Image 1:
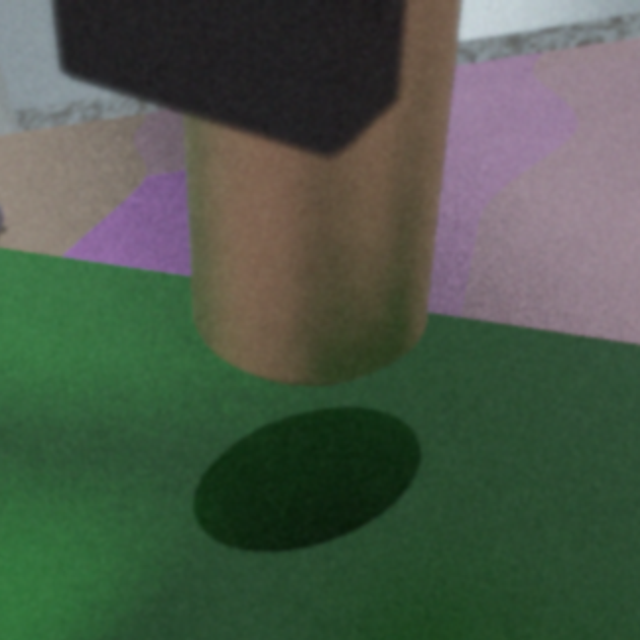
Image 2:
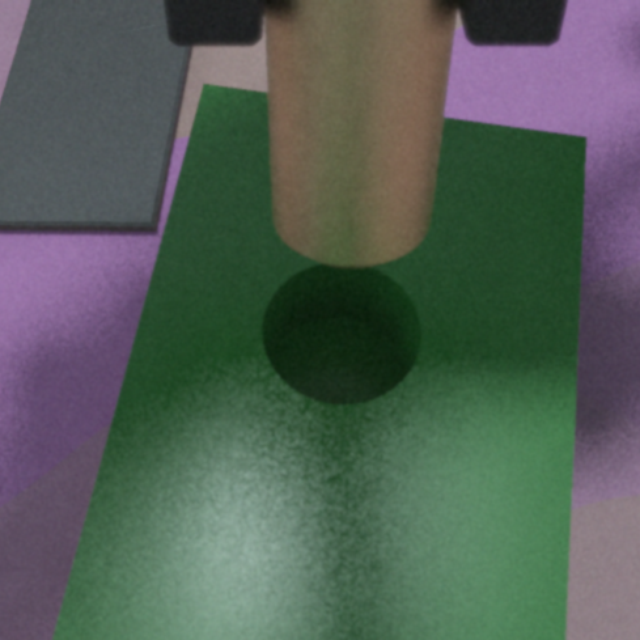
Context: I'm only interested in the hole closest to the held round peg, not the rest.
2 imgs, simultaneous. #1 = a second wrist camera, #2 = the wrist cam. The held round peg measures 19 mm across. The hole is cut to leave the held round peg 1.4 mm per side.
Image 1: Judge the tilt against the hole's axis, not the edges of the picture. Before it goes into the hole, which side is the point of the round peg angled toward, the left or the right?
It's angled toward the left.
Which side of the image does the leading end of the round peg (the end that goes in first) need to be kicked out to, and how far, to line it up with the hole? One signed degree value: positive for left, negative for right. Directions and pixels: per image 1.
-15°
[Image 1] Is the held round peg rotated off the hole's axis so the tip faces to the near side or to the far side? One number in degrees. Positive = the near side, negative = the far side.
-12
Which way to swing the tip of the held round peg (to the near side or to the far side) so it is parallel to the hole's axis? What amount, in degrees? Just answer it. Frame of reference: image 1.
12° to the near side
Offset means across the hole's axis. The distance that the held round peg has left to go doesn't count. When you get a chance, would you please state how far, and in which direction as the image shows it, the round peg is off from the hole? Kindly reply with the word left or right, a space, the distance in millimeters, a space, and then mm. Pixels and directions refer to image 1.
right 4.2 mm
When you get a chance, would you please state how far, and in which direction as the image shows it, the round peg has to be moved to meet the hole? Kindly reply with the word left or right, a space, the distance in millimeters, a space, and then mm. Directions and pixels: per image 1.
left 4.2 mm
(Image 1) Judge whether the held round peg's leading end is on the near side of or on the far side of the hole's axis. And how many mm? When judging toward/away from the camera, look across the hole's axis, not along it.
4.0 mm to the near side
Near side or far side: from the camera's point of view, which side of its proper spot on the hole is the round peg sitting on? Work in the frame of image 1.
Near side
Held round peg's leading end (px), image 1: (308, 327)
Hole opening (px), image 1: (305, 475)
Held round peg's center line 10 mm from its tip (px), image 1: (312, 221)
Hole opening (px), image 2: (341, 330)
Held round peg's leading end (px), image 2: (350, 227)
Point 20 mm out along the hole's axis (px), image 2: (350, 252)
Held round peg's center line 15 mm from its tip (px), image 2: (355, 117)
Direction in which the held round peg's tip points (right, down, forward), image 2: [0.00, 0.67, 0.74]
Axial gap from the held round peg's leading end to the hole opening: 16.4 mm
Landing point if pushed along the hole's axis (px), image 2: (343, 293)
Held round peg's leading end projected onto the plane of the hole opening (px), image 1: (356, 484)
